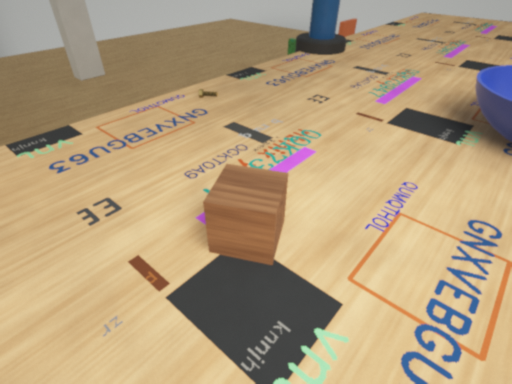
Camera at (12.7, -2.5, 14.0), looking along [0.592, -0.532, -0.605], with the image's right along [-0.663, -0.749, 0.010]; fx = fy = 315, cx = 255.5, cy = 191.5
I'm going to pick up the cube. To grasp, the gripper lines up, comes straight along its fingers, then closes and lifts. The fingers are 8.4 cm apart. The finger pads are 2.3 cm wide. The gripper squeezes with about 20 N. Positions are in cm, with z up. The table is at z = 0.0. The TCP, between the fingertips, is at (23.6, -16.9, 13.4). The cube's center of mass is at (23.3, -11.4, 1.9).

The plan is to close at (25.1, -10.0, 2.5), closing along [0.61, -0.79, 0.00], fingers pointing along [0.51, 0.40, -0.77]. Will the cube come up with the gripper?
Yes.
